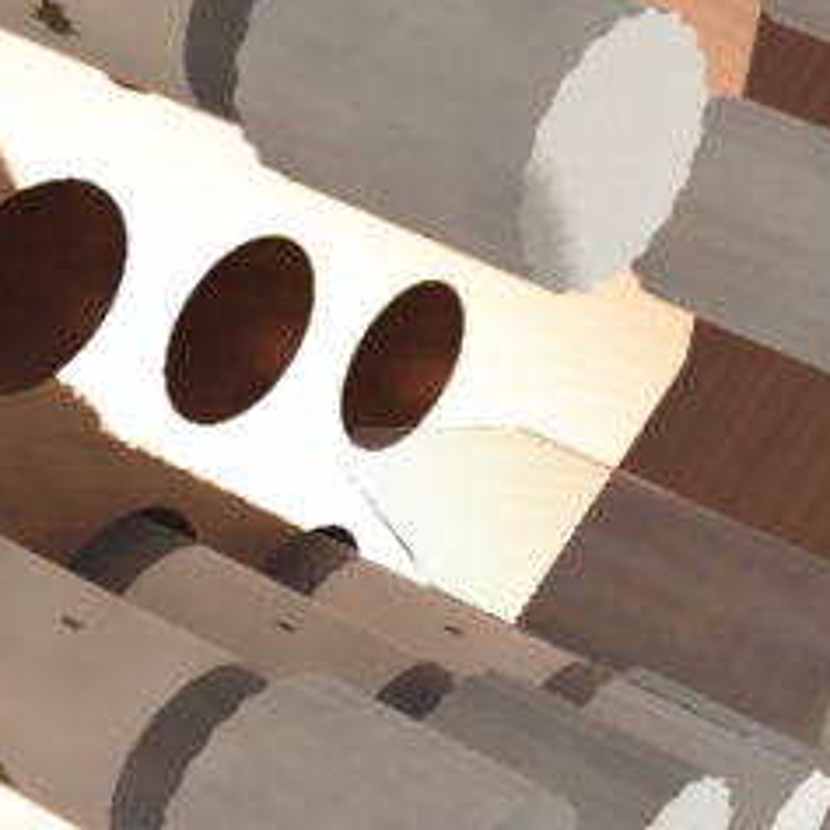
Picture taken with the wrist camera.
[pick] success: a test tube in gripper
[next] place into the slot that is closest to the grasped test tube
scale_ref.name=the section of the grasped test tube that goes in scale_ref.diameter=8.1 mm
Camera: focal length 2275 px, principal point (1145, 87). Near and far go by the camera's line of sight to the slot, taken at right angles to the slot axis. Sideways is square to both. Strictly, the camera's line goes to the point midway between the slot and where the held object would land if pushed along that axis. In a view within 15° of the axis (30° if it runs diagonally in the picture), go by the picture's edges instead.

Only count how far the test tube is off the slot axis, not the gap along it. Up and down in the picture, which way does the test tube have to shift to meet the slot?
Up
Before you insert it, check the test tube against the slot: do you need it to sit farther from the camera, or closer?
Farther
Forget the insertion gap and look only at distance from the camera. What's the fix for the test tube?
Move it away from the camera.
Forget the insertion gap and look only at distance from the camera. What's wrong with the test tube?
Too close to the camera.
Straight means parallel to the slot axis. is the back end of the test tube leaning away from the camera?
yes
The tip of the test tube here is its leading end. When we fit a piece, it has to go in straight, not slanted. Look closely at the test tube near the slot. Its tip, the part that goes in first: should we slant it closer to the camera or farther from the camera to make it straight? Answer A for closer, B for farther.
B
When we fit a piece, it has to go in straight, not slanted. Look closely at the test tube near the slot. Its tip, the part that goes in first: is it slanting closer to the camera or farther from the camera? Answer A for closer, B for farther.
A
